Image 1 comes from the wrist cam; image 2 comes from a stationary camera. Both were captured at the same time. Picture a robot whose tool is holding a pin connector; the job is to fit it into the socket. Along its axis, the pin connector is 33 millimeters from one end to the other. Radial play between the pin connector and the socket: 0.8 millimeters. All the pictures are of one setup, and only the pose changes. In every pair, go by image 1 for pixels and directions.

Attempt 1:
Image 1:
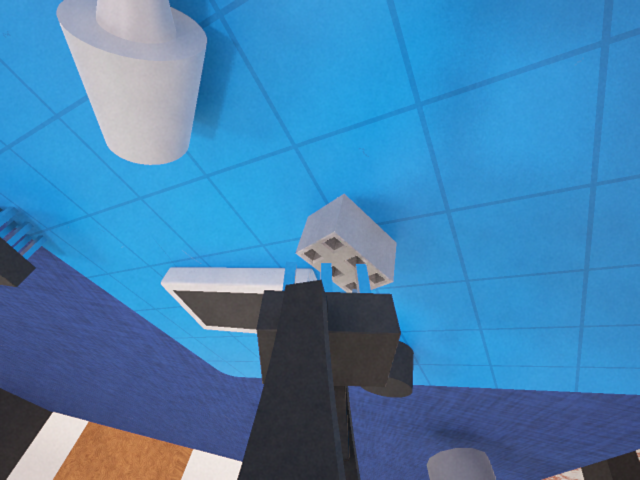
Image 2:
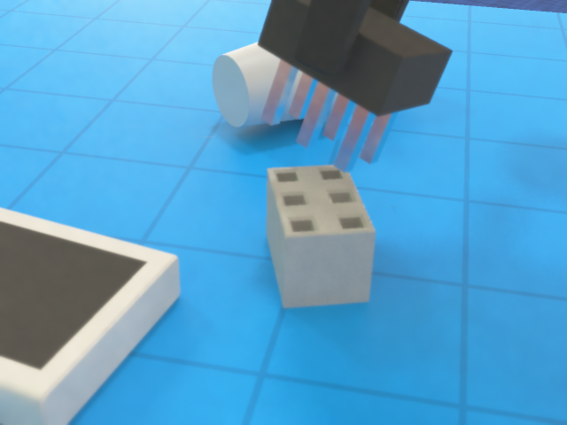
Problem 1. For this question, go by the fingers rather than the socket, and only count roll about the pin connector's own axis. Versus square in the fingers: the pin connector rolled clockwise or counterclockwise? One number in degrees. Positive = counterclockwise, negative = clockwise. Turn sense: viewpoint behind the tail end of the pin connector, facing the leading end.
-14
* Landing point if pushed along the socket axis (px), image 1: [331, 255]
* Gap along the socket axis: 12 mm

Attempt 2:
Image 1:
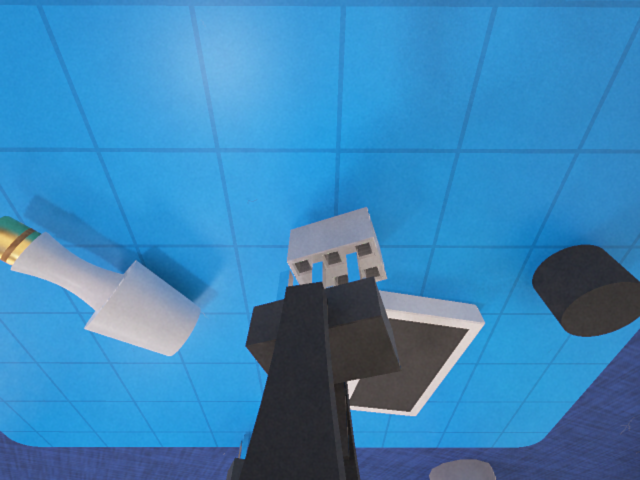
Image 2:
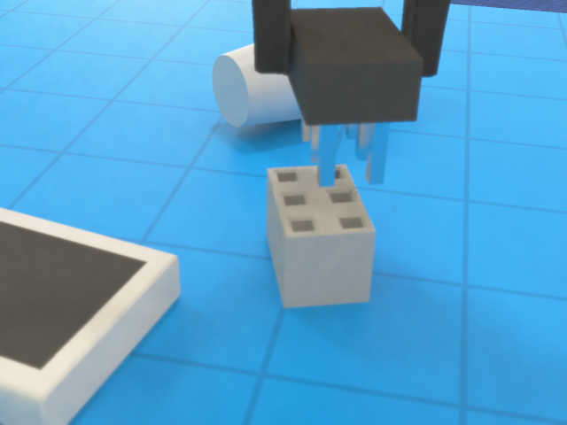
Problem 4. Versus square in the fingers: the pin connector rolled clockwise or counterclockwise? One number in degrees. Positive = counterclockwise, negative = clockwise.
8
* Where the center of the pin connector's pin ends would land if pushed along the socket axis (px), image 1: [324, 262]
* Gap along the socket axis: 9 mm
